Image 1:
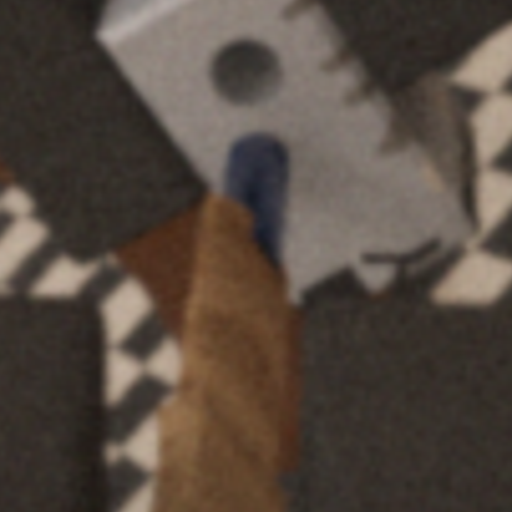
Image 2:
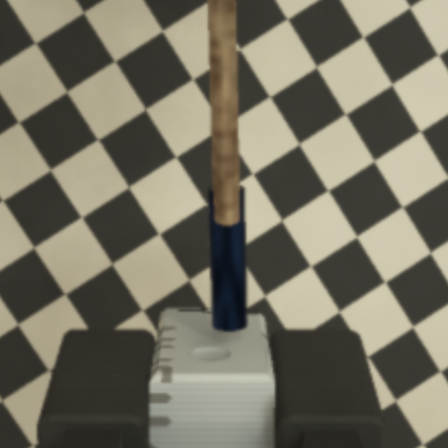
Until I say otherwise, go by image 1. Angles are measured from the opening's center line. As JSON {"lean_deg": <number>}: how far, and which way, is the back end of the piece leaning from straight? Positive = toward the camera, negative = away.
{"lean_deg": 3}

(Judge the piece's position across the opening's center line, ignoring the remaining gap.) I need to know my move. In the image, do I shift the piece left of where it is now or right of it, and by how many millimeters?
Left of it, 1.4 mm

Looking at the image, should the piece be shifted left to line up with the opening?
Yes

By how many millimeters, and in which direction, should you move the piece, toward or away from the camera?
4.9 mm toward the camera

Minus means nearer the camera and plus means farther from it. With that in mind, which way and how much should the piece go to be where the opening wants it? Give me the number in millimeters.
-4.9 mm
